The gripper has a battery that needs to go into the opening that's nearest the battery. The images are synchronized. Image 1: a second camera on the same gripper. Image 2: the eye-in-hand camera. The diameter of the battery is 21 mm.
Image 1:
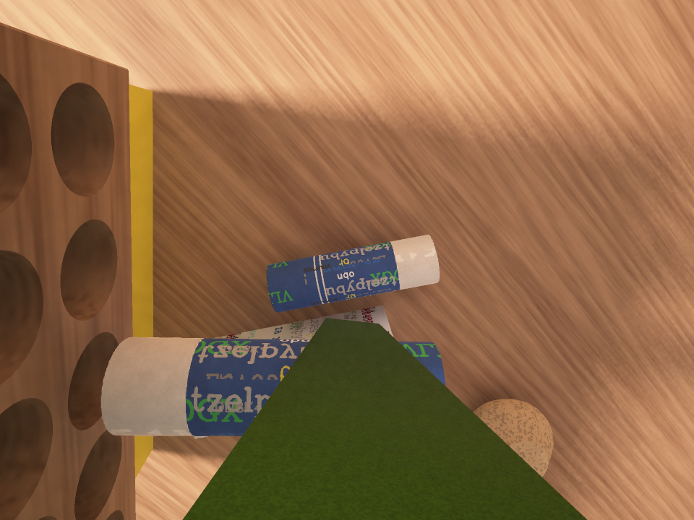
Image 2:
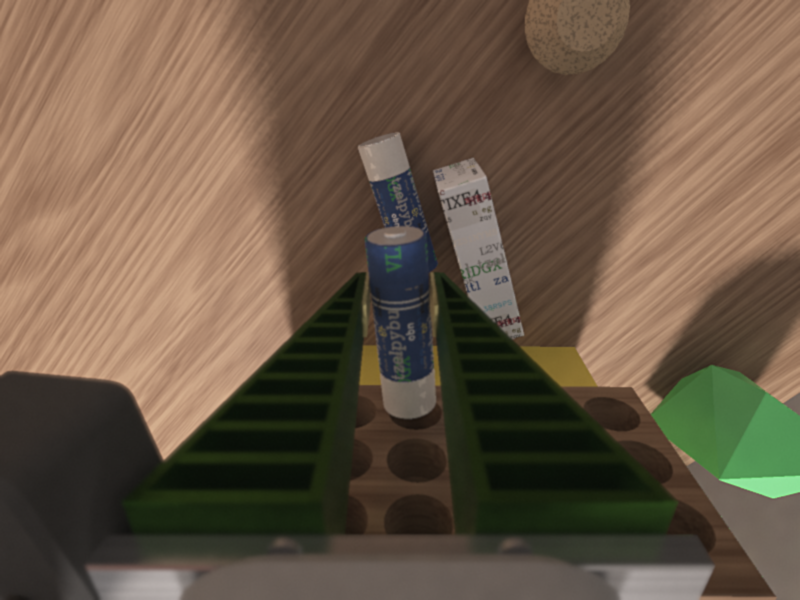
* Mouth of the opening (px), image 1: (96, 379)
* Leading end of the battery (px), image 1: (124, 384)
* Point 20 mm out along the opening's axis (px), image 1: (183, 386)
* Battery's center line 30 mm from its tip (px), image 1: (259, 386)
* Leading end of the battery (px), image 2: (409, 402)
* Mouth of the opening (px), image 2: (415, 411)
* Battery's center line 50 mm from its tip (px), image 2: (399, 288)
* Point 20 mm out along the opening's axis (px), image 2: (416, 371)
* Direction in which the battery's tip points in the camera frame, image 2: [0.08, 0.90, 0.43]
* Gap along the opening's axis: 8.6 mm
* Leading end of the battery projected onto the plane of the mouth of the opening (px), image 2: (409, 419)
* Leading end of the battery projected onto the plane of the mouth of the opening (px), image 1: (85, 381)
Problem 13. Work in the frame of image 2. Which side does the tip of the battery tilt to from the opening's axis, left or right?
Right
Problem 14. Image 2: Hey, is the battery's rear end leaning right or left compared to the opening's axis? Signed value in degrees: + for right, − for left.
-5
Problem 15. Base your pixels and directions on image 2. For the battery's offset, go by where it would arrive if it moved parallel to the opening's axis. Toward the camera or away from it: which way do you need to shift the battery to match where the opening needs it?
Away
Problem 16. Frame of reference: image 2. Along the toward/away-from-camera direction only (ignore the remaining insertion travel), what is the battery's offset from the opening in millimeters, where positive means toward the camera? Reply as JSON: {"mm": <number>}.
{"mm": 4.7}
